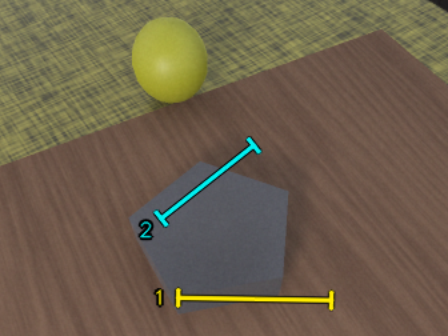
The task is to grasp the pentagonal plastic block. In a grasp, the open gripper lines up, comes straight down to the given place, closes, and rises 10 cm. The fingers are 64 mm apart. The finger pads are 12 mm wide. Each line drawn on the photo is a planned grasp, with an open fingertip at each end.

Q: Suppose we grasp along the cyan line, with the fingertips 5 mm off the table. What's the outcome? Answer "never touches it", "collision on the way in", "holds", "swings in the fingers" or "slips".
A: collision on the way in
